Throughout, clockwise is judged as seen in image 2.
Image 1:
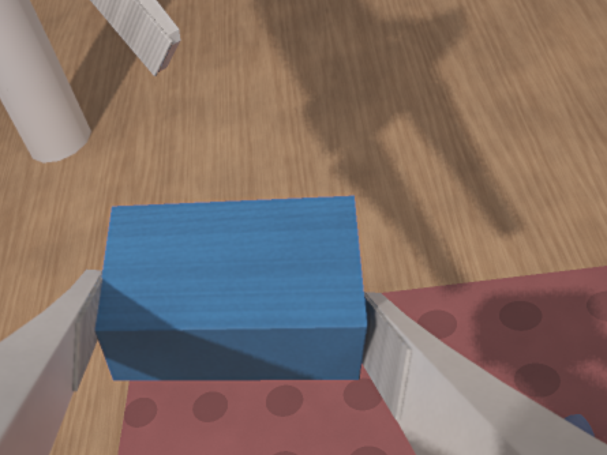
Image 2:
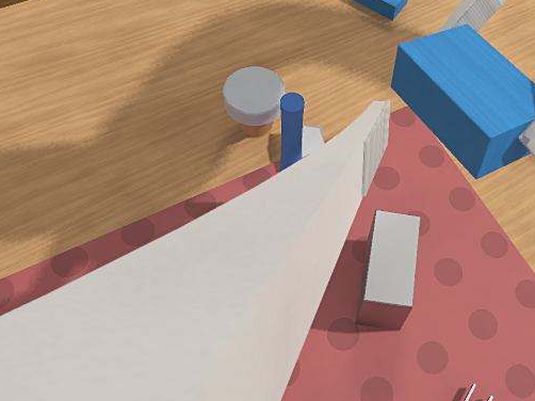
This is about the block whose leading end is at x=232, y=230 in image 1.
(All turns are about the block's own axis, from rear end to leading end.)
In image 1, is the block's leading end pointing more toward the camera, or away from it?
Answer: Away
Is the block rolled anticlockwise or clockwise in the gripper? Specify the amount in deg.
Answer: 9° clockwise
